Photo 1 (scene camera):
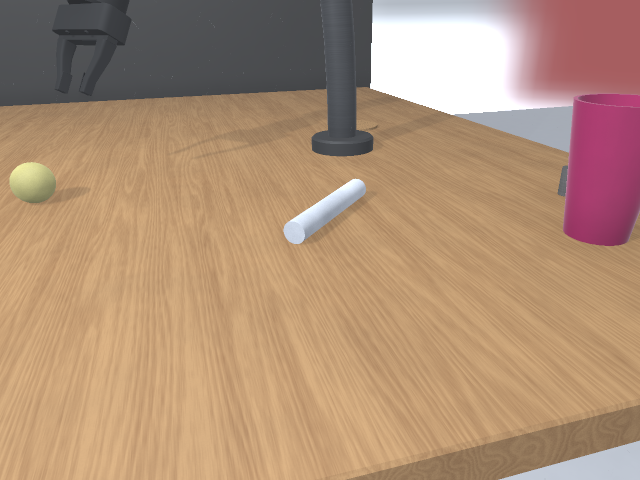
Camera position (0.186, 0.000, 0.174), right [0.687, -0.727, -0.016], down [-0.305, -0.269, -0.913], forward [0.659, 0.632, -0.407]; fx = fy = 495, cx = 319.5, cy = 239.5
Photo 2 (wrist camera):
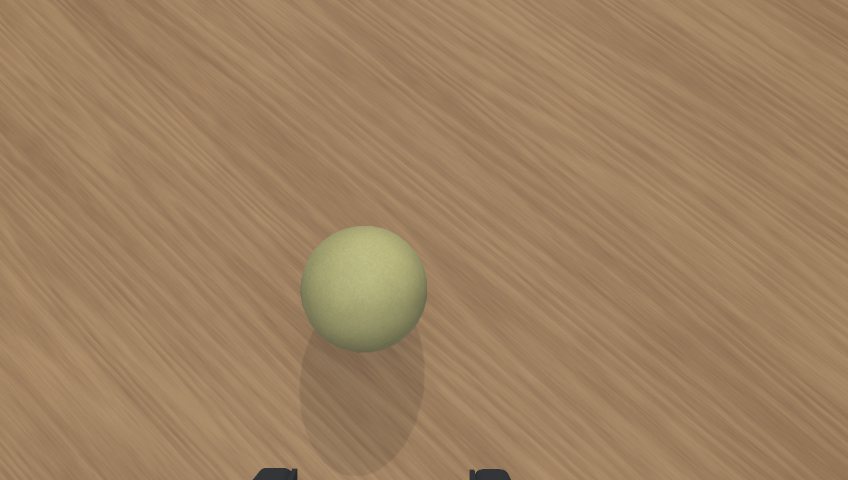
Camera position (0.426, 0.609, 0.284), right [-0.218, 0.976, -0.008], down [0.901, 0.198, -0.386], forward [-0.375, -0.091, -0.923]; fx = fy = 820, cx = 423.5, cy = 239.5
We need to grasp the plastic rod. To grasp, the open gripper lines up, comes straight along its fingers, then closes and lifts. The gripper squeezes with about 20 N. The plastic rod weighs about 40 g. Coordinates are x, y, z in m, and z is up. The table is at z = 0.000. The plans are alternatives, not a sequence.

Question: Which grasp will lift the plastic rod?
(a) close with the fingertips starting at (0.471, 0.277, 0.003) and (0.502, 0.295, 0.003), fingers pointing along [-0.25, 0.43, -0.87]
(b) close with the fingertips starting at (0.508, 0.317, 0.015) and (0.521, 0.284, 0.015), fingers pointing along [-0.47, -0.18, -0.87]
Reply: (b)

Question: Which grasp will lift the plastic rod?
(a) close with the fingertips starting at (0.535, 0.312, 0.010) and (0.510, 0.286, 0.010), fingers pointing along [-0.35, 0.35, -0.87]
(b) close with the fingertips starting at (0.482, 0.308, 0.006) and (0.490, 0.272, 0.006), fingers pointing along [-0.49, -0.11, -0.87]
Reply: (b)

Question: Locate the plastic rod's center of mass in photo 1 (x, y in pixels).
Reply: (329, 207)

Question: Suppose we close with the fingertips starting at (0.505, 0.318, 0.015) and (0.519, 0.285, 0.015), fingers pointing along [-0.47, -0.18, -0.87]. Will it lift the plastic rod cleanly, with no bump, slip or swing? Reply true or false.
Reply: true

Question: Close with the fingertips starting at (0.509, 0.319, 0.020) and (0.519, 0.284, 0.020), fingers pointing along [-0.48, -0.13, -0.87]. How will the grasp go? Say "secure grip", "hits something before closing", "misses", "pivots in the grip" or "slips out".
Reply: slips out

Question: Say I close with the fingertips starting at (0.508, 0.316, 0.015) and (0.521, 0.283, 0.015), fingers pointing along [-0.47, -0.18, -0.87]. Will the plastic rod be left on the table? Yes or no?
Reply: No

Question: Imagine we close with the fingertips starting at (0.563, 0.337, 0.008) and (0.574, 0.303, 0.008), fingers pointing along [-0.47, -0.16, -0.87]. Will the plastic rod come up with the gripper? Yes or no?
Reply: Yes

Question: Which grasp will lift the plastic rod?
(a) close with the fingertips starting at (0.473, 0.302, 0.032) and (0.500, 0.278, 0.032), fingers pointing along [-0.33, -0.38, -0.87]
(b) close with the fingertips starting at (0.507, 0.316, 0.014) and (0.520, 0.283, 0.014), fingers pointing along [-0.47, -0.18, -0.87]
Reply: (b)
